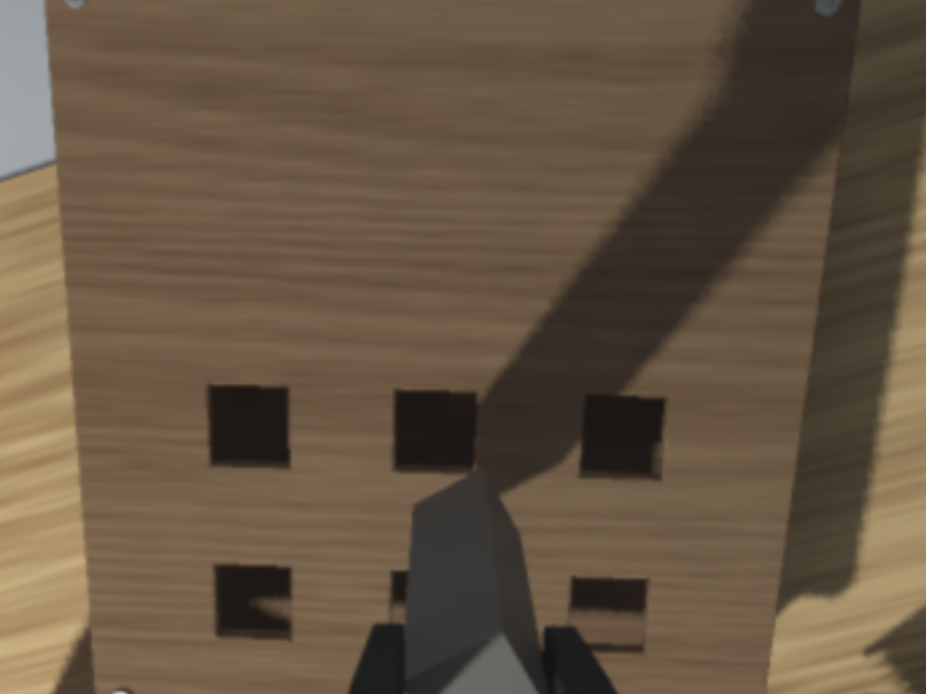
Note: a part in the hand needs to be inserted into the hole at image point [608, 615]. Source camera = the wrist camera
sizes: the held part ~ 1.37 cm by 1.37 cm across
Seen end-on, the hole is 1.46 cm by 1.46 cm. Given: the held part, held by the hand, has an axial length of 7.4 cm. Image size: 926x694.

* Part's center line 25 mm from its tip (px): [469, 568]
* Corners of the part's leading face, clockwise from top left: [413, 504], [483, 467], [520, 534], [451, 570]
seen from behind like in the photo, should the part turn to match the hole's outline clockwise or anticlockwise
clockwise
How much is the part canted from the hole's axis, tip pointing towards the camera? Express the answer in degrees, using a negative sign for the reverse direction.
+2
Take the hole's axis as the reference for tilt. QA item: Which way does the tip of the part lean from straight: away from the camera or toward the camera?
The tip leans 2° toward the camera.
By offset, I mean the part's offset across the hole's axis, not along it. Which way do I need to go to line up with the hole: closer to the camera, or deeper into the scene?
Deeper into the scene.
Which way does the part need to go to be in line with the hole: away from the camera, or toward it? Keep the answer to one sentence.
It needs to go away from the camera.
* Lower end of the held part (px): [466, 519]
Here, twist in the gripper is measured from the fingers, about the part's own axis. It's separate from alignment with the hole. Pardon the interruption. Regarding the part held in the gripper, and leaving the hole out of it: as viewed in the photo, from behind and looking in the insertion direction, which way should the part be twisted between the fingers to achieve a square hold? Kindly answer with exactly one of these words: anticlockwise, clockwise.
clockwise
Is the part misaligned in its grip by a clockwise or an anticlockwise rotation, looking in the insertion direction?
Anticlockwise
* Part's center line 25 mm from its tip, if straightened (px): [465, 562]
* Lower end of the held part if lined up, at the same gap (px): [615, 636]
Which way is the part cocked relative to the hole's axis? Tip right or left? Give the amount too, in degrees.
1° left
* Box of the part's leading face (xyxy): [413, 467, 520, 570]
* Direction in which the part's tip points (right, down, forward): [0.04, -0.40, 0.91]
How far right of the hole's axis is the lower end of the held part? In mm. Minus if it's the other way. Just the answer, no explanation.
-22.4
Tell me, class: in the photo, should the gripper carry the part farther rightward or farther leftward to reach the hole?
It should carry it farther rightward.
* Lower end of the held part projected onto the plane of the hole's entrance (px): [467, 502]
